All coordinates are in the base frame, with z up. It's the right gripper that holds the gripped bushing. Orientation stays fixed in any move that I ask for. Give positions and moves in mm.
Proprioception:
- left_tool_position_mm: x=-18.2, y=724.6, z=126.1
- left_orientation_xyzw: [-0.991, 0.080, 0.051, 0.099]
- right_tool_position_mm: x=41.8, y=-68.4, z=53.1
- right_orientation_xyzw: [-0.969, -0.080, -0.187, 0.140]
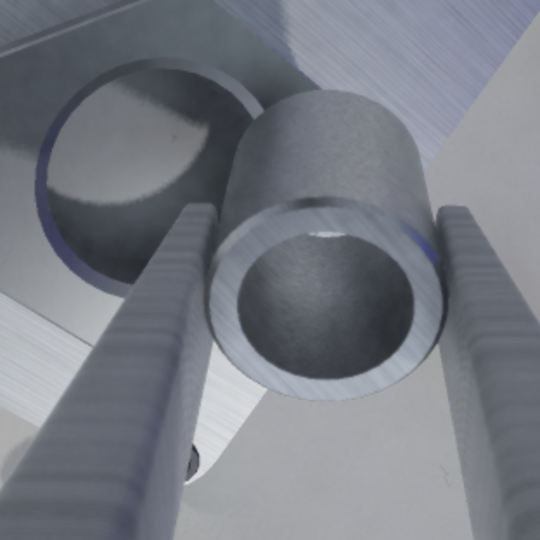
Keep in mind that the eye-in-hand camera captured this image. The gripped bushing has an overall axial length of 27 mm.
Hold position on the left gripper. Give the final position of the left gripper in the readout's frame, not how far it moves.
x=-18.2, y=724.6, z=126.1
